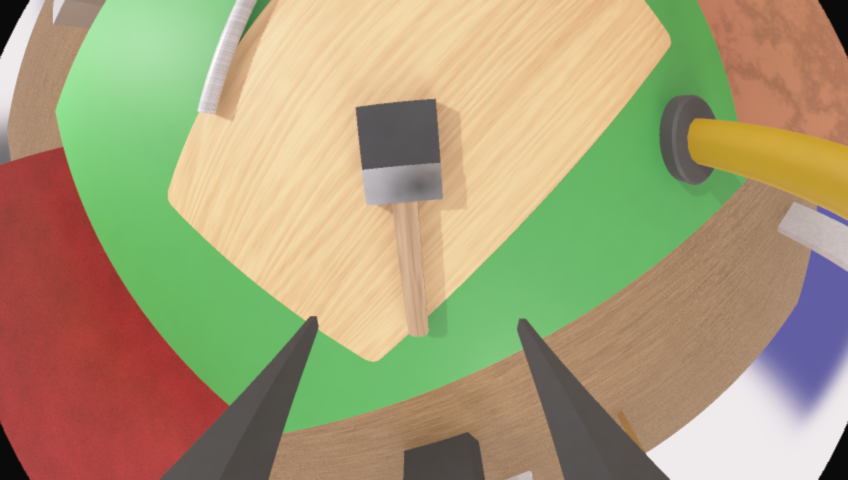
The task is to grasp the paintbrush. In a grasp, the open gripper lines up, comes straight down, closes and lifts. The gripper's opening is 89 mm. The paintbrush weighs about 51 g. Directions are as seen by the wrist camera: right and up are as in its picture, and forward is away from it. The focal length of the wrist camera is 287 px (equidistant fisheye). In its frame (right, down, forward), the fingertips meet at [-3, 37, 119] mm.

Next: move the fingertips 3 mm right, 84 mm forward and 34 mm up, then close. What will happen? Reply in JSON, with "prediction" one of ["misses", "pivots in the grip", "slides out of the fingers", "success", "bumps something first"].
{"prediction": "misses"}

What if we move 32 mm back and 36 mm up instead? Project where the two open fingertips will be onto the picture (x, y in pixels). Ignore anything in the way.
[280, 239] and [552, 242]

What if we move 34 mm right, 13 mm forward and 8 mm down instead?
[396, 332] and [568, 326]

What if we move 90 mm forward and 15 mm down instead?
[361, 307] and [479, 308]

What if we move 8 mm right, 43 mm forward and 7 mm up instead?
[355, 290] and [507, 291]
